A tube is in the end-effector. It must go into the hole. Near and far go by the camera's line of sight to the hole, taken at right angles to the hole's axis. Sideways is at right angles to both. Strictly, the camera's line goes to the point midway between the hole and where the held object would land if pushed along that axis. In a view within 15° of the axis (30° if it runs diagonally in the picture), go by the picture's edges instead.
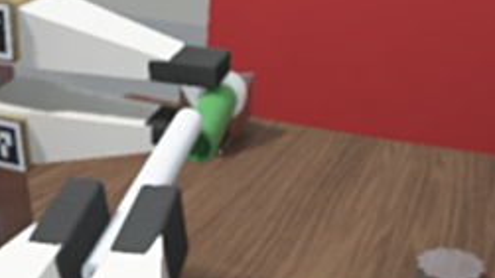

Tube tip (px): [189, 122]
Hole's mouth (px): [196, 146]
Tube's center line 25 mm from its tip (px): [160, 172]
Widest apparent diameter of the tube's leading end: 27 px
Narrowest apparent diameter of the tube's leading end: 24 px
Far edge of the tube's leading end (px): [183, 132]
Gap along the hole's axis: 0.2 mm
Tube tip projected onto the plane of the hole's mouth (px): [189, 121]
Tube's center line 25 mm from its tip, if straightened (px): [158, 175]
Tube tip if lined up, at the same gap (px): [195, 146]

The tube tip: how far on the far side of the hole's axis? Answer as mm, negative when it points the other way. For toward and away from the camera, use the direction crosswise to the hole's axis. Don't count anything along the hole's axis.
-4.8

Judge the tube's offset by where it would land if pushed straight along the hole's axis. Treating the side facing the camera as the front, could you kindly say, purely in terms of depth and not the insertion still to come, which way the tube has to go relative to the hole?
Toward the back

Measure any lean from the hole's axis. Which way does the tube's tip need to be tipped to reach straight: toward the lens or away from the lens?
Toward the lens, by 2°.

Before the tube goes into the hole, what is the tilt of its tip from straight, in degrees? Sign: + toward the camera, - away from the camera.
-2°

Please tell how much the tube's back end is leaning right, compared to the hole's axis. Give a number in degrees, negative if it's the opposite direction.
0

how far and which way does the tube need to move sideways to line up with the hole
3.9 mm right

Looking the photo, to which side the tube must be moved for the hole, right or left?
Right
